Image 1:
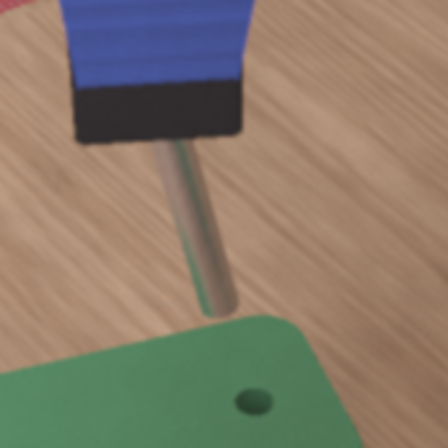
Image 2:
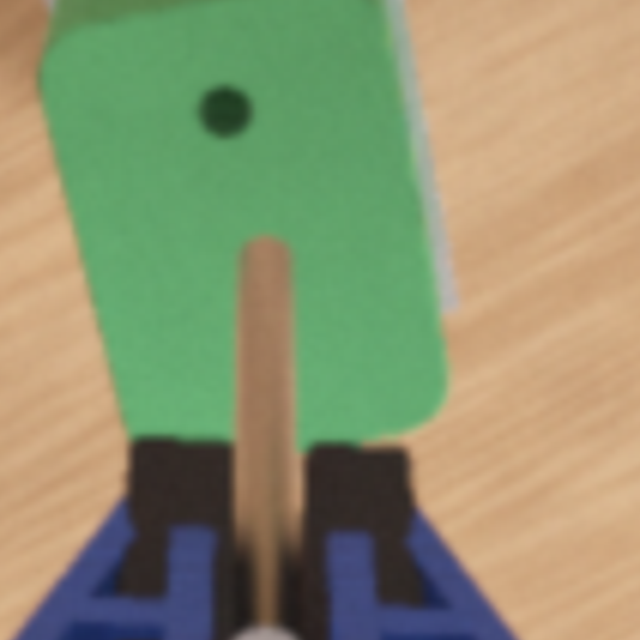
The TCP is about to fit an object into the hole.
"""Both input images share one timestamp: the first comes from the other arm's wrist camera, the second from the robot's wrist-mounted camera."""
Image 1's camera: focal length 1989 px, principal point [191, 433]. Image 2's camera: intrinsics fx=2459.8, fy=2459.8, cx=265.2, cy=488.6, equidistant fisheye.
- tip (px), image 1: [220, 304]
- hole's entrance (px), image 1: [254, 401]
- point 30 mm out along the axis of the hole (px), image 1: [257, 238]
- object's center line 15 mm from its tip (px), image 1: [195, 220]
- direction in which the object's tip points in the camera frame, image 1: [0.22, 0.67, 0.71]
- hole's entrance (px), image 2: [225, 112]
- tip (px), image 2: [264, 259]
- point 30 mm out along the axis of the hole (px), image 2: [220, 239]
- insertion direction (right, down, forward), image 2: [0.00, -0.51, 0.86]
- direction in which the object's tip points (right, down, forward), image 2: [0.00, -0.69, 0.73]
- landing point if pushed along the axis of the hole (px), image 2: [264, 162]
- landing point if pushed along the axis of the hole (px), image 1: [219, 424]
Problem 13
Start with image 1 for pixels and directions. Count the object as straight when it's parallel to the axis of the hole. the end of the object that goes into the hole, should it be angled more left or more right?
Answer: left
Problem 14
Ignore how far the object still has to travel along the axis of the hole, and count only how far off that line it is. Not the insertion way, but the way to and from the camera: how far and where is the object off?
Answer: 4.7 mm too close to the camera
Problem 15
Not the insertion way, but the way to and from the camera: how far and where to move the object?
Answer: 4.7 mm farther from the camera
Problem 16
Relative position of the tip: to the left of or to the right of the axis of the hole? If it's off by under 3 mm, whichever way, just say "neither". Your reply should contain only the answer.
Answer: left
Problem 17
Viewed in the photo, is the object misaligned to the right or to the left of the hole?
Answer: Left
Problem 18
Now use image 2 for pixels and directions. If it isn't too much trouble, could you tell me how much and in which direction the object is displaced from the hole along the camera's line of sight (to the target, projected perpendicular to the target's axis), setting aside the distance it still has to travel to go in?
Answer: 5.4 mm away from the camera
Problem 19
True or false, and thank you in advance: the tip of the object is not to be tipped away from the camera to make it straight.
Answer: False
